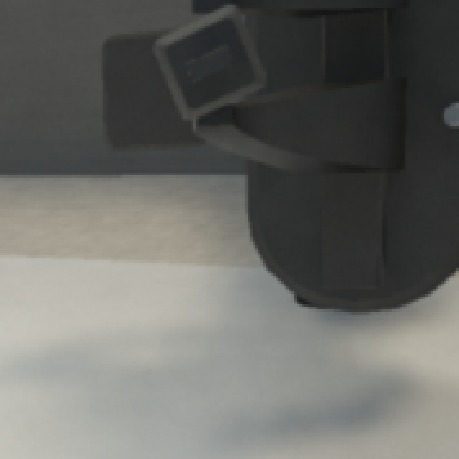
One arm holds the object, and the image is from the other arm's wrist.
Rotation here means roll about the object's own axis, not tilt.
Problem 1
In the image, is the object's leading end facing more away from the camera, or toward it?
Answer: toward
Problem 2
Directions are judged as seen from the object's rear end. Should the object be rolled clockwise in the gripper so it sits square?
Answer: no
